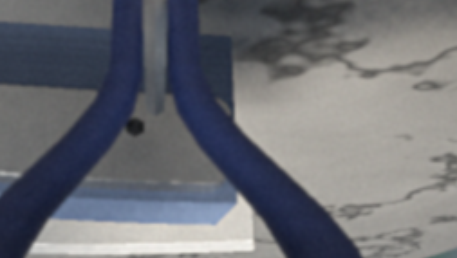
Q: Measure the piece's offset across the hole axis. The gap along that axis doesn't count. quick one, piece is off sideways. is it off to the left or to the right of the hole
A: to the right
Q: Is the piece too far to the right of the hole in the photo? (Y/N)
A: Y
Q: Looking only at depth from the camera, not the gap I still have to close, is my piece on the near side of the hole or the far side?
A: It's on the far side.
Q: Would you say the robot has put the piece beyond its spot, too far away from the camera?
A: Yes
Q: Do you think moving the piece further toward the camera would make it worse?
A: No
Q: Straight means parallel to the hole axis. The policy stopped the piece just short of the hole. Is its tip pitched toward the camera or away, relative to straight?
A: Its tip is pitched toward the camera.
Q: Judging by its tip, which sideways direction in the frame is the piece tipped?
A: Right
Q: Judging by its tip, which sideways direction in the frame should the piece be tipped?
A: Left
